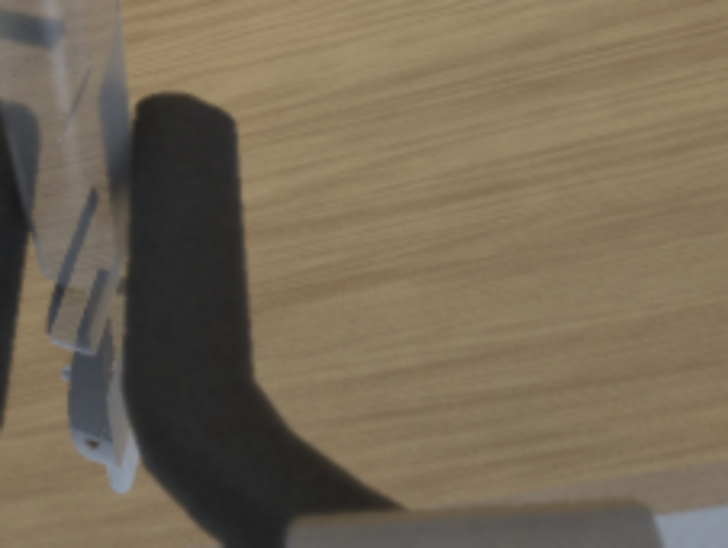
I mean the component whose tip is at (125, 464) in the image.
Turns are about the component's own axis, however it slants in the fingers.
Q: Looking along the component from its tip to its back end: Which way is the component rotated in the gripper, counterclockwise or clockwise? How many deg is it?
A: counterclockwise, 16.3 deg
